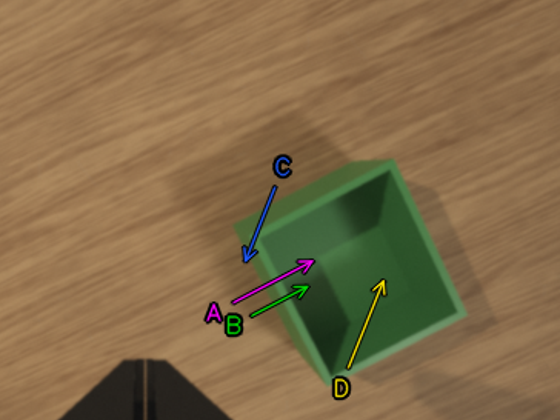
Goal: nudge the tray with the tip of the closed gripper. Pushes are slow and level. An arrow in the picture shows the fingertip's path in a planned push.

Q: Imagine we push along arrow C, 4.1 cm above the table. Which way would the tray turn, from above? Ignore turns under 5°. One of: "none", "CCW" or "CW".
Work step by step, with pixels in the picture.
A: The push goes from [275, 187] to [245, 260].
In the picture, it goes mostly down.
The center of mass is at [337, 265]. Projected to the push's height, it's at [353, 272].
The push's line passes left of the center of mass.
Pushing down, left of the center of mass, turns it counterclockwise.
Answer: CCW
